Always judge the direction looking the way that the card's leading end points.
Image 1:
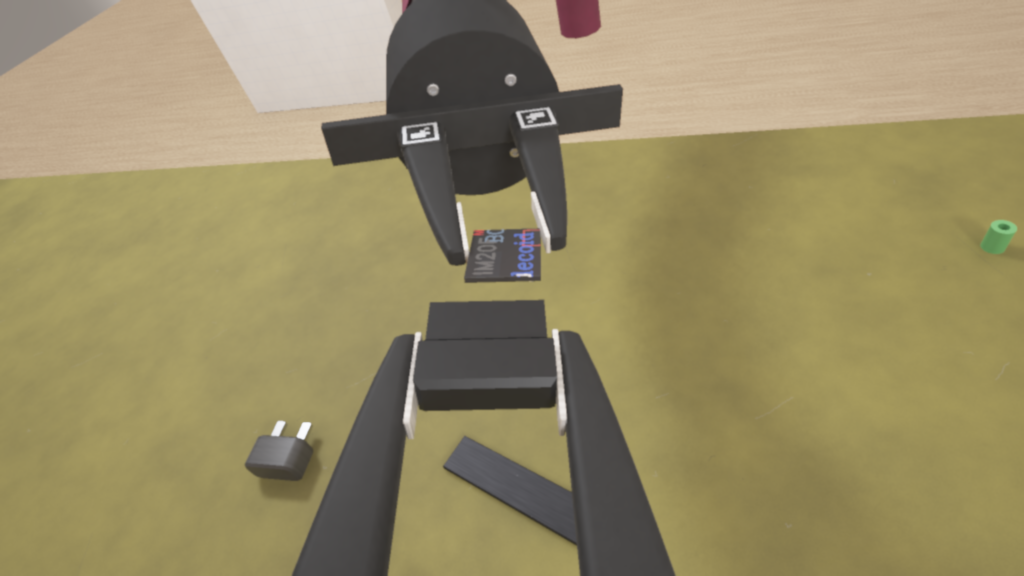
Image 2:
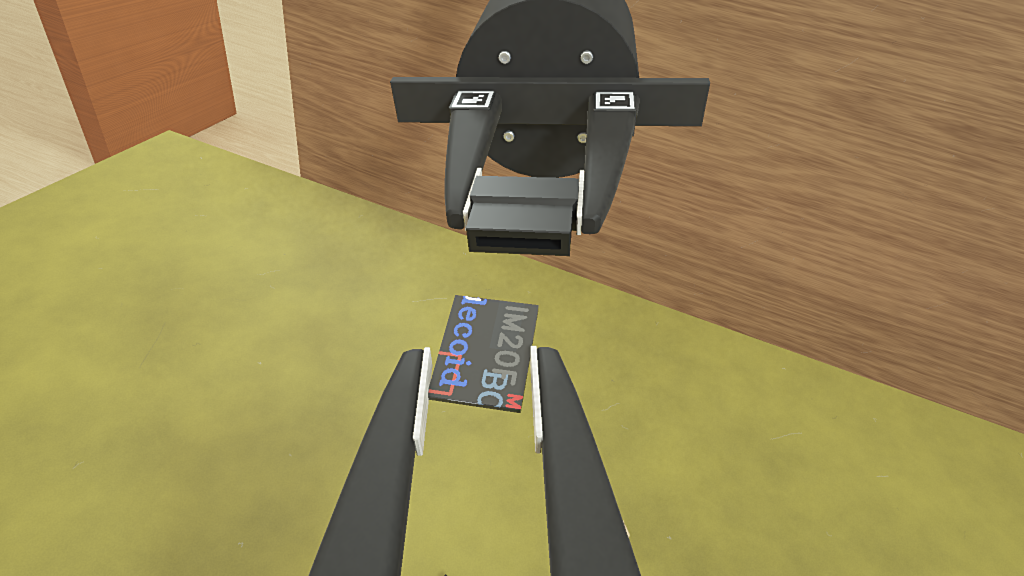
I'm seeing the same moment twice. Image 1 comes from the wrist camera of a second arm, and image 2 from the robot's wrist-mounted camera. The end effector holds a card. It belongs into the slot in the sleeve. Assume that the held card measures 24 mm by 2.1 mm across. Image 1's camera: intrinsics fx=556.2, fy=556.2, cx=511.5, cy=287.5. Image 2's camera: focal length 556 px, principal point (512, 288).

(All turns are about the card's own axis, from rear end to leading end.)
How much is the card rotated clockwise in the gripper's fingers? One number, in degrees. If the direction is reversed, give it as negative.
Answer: -2
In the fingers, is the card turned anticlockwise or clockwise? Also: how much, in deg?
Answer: 2° anticlockwise
